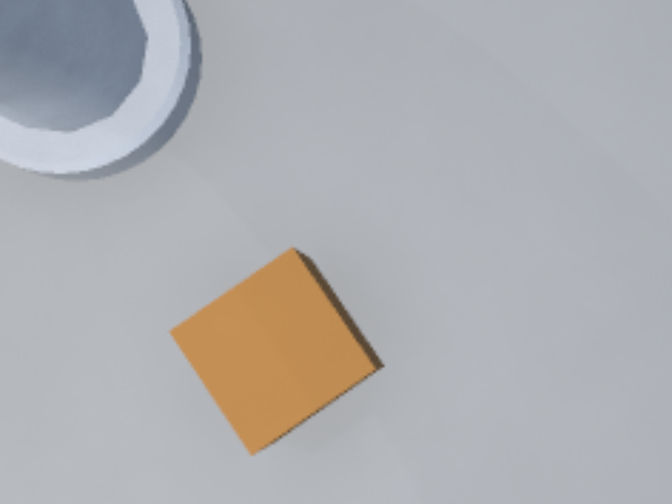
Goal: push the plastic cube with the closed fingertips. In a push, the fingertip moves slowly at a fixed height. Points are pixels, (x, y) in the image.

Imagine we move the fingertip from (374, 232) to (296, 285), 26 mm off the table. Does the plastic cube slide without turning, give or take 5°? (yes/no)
no
